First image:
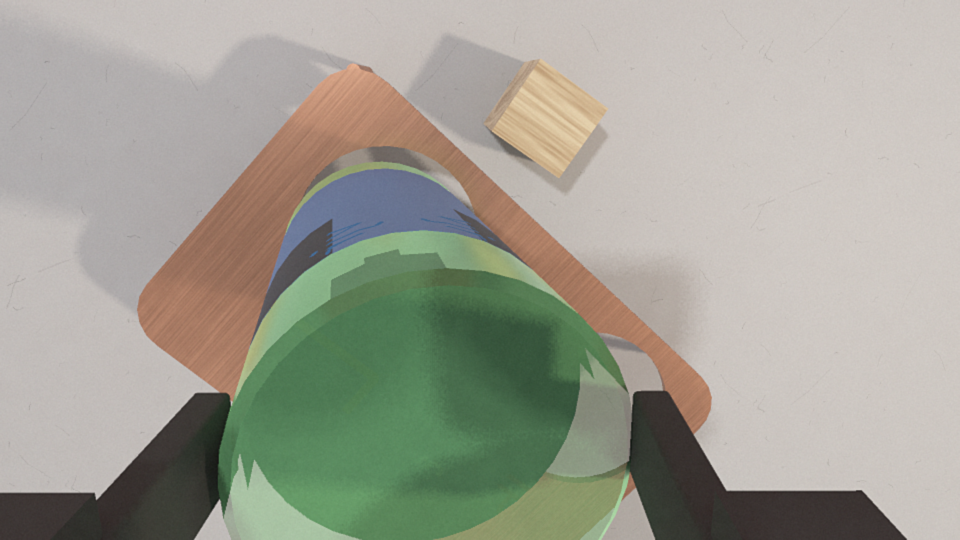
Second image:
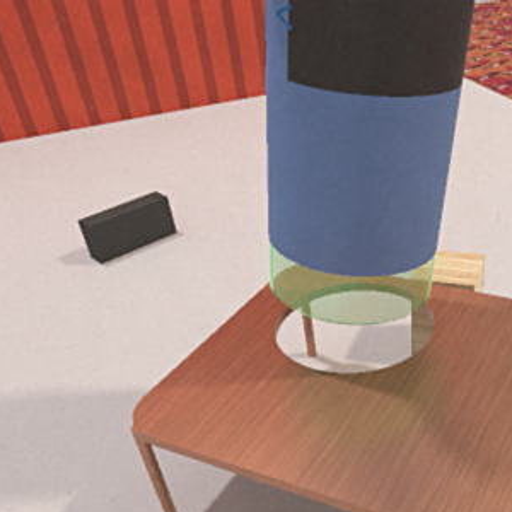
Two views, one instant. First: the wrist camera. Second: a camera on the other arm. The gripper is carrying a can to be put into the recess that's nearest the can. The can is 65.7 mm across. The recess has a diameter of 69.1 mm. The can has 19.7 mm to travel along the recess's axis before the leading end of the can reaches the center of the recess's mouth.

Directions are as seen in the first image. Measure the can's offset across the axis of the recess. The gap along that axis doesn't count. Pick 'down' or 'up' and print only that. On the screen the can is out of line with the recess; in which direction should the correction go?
up
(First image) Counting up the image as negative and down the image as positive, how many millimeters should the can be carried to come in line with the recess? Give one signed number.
-1.5 mm
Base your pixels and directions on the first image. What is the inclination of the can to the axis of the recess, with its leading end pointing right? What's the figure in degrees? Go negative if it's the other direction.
-8
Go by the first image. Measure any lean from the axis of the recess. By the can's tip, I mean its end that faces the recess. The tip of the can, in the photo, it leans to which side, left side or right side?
left
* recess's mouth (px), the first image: (387, 238)
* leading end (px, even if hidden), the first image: (380, 255)
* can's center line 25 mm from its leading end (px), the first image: (386, 274)
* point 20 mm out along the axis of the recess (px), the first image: (383, 251)
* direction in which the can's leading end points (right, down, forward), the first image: [-0.21, -0.26, 0.94]
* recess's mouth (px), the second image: (354, 323)
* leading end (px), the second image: (350, 285)
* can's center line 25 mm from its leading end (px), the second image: (354, 227)
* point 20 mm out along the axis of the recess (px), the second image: (351, 282)
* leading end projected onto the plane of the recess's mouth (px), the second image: (353, 326)
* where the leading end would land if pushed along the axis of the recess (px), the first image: (384, 242)
